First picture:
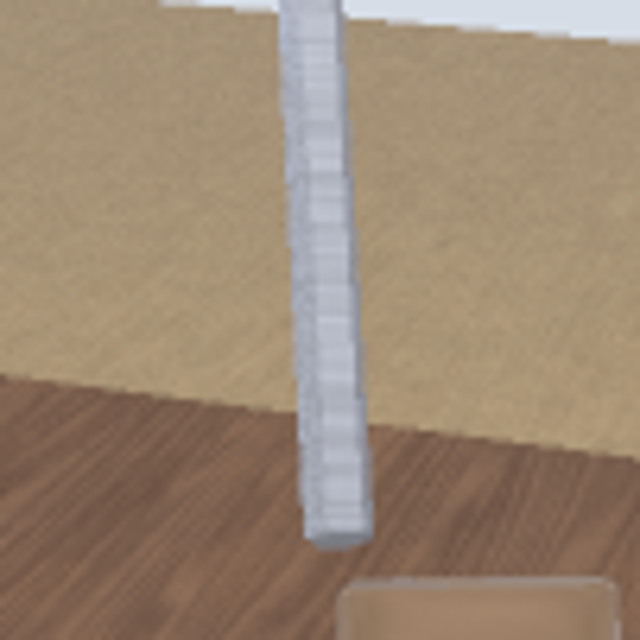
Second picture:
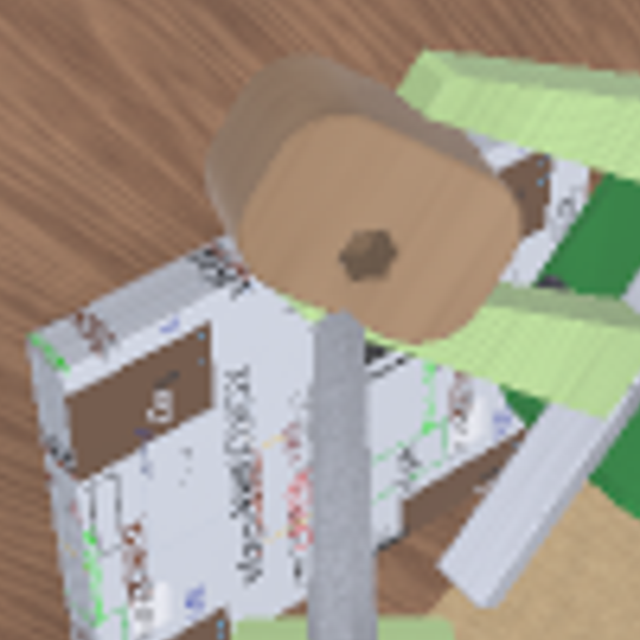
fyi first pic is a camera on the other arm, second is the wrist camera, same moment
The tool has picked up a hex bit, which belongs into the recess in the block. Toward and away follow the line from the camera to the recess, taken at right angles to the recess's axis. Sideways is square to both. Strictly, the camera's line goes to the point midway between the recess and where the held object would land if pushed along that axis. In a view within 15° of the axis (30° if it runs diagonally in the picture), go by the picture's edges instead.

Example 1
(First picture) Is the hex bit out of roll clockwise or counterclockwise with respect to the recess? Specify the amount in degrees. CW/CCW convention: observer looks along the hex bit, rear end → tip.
Can't tell exactly from this view: probably between 10° clockwise and 22° counterclockwise. A closer look or another angle would help.
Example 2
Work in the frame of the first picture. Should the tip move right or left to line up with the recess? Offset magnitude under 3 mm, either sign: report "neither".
Right
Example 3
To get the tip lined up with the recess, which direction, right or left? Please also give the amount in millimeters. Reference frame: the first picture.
Right, 7.4 mm
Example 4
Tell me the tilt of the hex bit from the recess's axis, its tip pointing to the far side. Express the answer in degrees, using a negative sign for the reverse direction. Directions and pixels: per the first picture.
-15
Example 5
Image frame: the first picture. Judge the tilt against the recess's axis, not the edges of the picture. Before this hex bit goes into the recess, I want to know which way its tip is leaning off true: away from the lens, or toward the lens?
Toward the lens
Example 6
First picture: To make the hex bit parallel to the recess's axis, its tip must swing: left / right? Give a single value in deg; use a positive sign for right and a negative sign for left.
-2
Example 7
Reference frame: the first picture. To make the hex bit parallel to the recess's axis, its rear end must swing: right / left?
Right
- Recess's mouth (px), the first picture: [440, 581]
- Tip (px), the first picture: [339, 540]
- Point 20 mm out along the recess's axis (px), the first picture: [436, 312]
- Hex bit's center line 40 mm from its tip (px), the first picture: [313, 51]
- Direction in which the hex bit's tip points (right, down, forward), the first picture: [0.07, 0.96, -0.26]
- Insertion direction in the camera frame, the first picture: [0.02, 1.00, 0.01]
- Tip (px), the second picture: [338, 333]
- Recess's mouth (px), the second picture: [369, 257]
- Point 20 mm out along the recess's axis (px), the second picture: [427, 355]
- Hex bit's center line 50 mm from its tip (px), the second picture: [341, 595]
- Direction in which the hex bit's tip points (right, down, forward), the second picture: [-0.02, -0.43, 0.90]
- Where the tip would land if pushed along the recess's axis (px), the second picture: [330, 317]
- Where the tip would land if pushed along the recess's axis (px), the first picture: [340, 583]
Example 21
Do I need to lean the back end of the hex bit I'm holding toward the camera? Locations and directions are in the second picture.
No.
